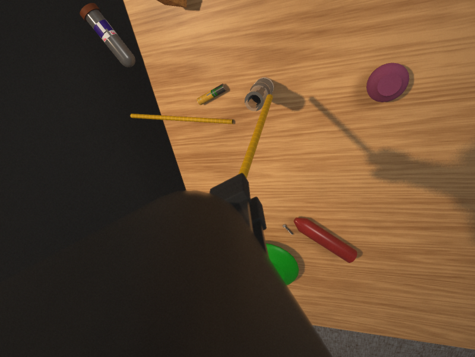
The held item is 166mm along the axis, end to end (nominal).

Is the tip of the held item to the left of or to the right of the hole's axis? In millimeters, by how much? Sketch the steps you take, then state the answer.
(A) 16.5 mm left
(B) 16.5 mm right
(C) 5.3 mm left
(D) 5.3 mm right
Tip at (269, 97), hole at (254, 101)
Gap along the axis ≈ 1.1 mm
Pushed straight in, it lands at (269, 96)
Its miss has a component of 15.5 px to the right
Scale that way ≈ 0.94 px/mm
Offset = 15.5 / 0.94 = 16.5 mm
Final answer: B
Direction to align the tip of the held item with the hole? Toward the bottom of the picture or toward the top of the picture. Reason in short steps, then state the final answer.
Tip at (269, 97), hole at (254, 101)
Gap along the axis ≈ 1.1 mm
Pushed straight in, it lands at (269, 96)
Its miss has a component of 5.6 px toward the top of the picture
Scale that way ≈ 0.97 px/mm
Offset = 5.6 / 0.97 = 5.8 mm
Final answer: down
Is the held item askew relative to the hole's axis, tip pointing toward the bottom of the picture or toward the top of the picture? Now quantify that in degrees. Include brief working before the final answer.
Tip at (269, 97)
50 mm back along its center line: (260, 123)
If it were straight, that would be at (261, 111)
The difference has a component of 12.4 px toward the bottom of the picture
At about 1.11 px/mm, that's 12.4 / 1.11 = 11.2 mm
Its back end leans asin(11.2 / 50) = 13° that way, so its tip points toward the top of the picture
Final answer: up, 13°
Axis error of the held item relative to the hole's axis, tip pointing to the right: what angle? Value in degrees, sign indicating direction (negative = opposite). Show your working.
Tip at (269, 97)
50 mm back along its center line: (260, 123)
If it were straight, that would be at (261, 111)
The difference has a component of 0.7 px to the left
At about 1.12 px/mm, that's 0.7 / 1.12 = 0.6 mm
Its back end leans asin(0.6 / 50) = 1° that way, so its tip points to the right
Final answer: 1
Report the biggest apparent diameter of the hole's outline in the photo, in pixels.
13 px
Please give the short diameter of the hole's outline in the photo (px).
13 px
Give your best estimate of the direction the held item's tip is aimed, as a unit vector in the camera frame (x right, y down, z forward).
[0.25, -0.70, 0.67]
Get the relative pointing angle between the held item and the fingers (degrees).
26°
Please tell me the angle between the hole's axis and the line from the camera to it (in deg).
18°
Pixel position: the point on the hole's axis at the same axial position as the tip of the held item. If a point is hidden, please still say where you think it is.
(253, 101)
